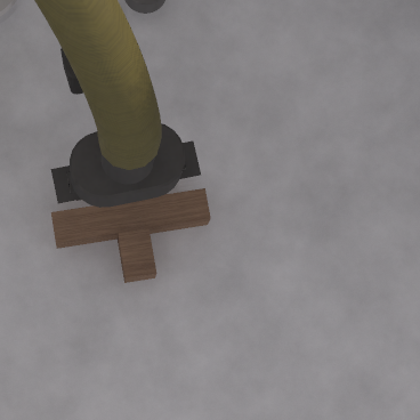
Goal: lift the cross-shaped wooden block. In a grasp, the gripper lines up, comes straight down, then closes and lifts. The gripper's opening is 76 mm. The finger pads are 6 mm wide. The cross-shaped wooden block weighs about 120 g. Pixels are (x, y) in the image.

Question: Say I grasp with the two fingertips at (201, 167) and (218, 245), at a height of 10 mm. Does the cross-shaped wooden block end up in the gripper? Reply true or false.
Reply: false
